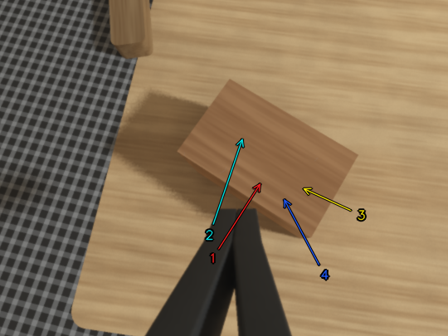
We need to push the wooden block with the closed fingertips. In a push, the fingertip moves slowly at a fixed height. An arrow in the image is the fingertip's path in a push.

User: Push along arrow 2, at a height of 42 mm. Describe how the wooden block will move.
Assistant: It slides, and turns clockwise by about 40° (seen from above).

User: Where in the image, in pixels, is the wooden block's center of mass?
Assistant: (267, 164)

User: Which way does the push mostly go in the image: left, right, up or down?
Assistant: up

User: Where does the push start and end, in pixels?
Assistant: From (213, 224) to (242, 139)
